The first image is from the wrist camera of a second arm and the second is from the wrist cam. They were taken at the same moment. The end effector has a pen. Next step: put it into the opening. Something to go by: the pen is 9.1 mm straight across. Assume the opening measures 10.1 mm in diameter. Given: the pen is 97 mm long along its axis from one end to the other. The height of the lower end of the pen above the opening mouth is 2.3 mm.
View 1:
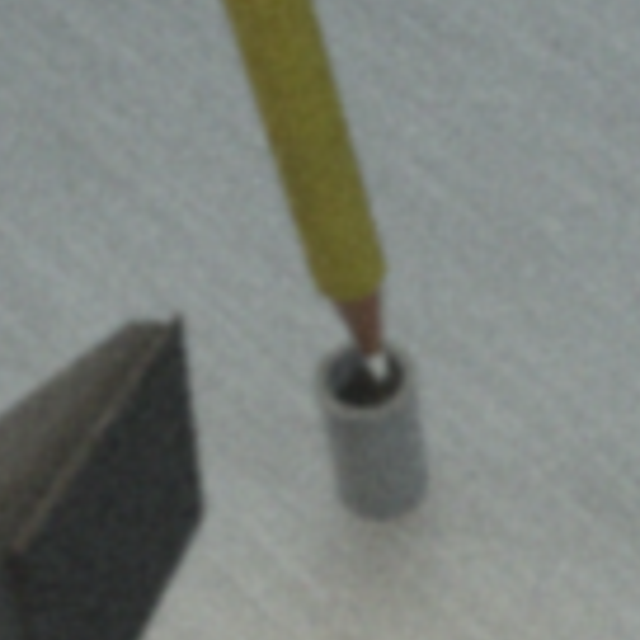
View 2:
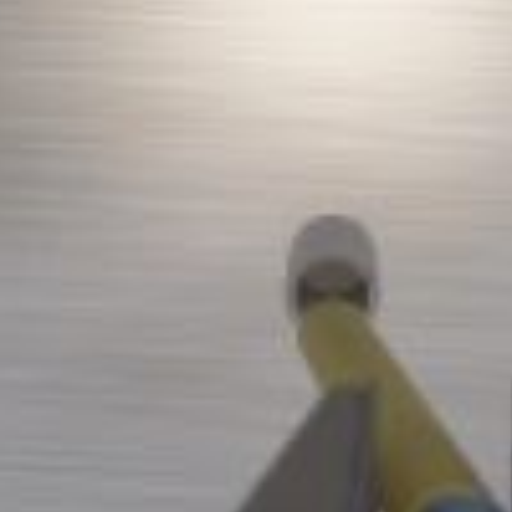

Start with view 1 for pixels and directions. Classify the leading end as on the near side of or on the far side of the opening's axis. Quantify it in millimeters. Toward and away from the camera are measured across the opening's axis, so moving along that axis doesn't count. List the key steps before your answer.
View 1: leading end at [380, 375], opening at [365, 377]
View 2: leading end at [312, 302], opening at [332, 294]
Let g be the gap along the axis, d the offset away from view 1's camera, and s the offset to the right in view 1
s ≈ 1.9 mm
In view 1 it looks -0.1 mm out along the axis: 0.59 g + 0.81 d - 0.01 s = -0.1
In view 2 it looks -2.5 mm across the axis (right is positive): 0.81 d - 0.59 s = -2.5
Solving: g = 2.2 mm, d = -1.7 mm
=> Near side, 1.7 mm

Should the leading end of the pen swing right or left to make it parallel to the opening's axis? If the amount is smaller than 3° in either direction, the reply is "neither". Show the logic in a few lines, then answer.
Leading end at [380, 375]
50 mm back along its center line: [289, 70]
If it were straight, that would be at [338, 100]
The difference has a component of 43.9 px left
At about 9.56 px/mm, that's 43.9 / 9.56 = 4.6 mm
Its rear end leans asin(4.6 / 50) = 5° that way, so its leading end points right
=> Left

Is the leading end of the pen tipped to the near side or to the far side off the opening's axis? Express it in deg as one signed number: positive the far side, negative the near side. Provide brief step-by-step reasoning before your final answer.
If it were straight, the pen would be seen about 36° from end-on
It's seen about 43° from end-on
Its rear end leans 43 - 36 = 7° to the far side, so its leading end points to the near side
=> -7
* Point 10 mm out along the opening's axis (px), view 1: [357, 330]
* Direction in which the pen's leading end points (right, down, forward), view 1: [0.08, 0.69, 0.72]
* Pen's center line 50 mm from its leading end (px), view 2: [378, 410]
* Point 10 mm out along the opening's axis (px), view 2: [331, 312]
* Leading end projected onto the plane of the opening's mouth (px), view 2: [313, 298]
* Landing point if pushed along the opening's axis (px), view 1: [381, 385]
